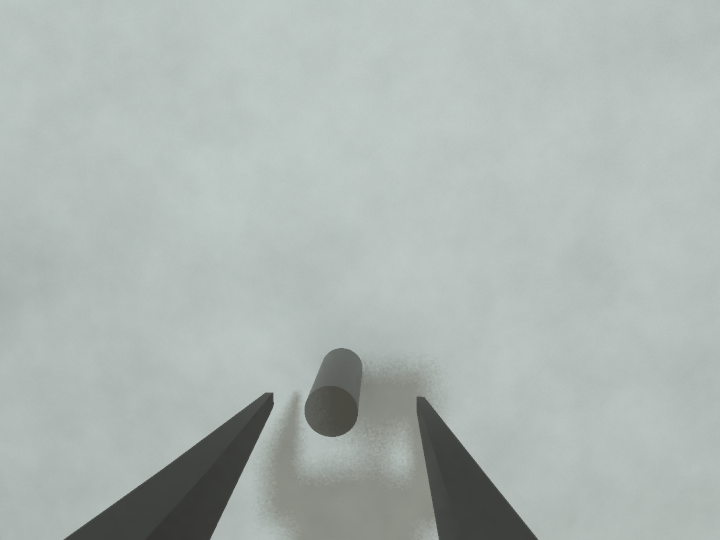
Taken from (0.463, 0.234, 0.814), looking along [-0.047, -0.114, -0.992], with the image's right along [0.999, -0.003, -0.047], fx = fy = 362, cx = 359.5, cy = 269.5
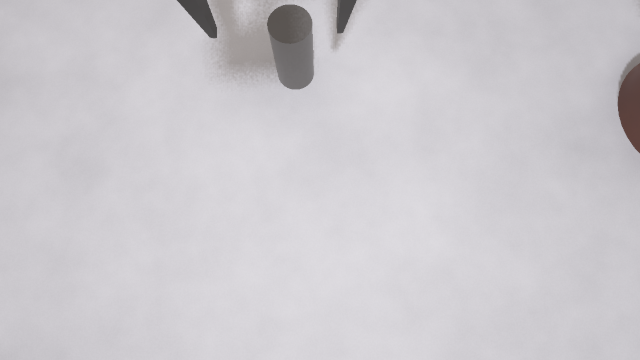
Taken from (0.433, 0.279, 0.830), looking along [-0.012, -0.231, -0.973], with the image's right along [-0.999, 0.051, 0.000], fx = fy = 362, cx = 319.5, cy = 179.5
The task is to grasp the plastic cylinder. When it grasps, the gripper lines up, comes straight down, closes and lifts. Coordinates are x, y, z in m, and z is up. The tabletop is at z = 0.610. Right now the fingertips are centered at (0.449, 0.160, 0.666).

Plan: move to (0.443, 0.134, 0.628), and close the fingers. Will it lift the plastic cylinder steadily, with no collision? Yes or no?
No
